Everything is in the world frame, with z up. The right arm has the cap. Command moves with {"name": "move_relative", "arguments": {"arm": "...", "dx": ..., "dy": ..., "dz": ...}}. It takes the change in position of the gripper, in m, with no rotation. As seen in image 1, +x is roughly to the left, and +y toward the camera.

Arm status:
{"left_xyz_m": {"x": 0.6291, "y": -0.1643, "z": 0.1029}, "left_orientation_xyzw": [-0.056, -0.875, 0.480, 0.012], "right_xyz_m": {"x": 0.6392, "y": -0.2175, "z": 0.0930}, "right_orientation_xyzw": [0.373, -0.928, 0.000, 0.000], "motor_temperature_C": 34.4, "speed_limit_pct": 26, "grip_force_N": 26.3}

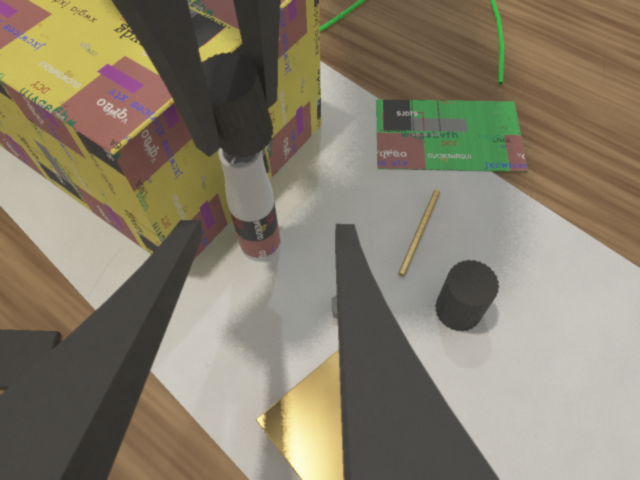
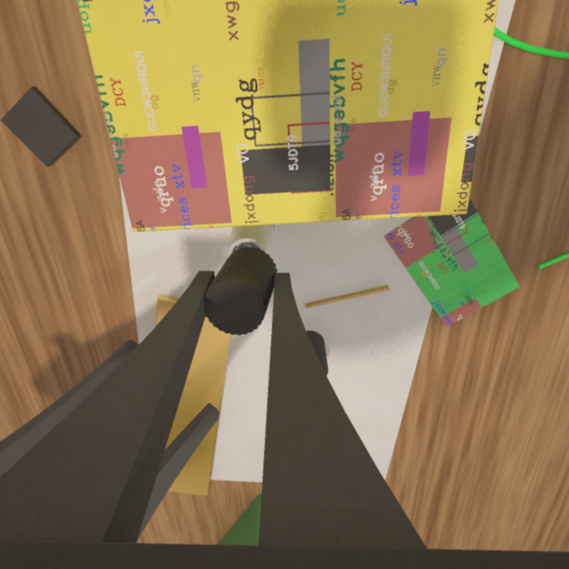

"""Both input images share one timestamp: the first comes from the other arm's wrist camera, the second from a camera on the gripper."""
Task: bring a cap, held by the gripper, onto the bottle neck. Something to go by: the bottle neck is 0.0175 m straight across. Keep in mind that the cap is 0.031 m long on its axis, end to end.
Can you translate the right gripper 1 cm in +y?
{"name": "move_relative", "arguments": {"arm": "right", "dx": 0.0000, "dy": 0.0100, "dz": 0.0000}}
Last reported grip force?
26.3 N
